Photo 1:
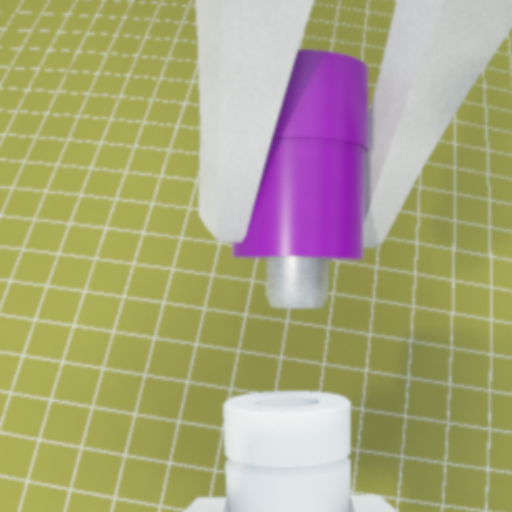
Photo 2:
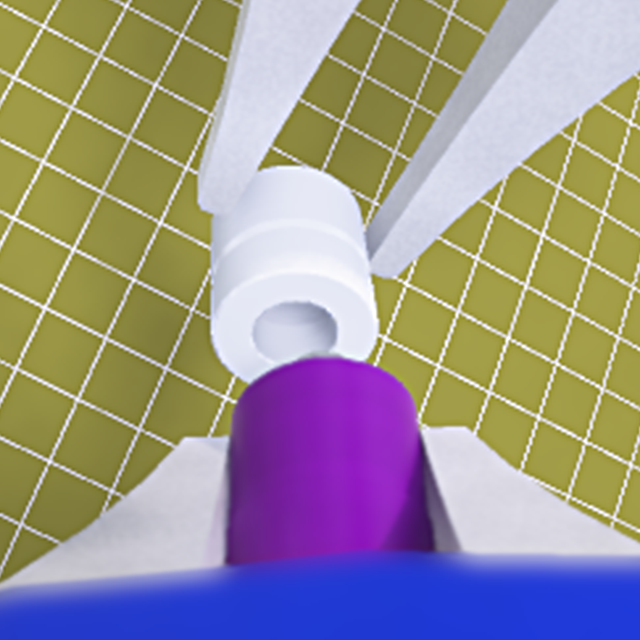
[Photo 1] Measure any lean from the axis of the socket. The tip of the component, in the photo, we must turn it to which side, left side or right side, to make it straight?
right

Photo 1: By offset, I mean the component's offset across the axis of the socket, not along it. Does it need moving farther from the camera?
Yes.

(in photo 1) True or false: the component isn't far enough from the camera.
True

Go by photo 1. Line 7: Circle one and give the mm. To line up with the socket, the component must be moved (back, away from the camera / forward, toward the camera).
Back, away from the camera, 8 mm

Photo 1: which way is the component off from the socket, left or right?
right
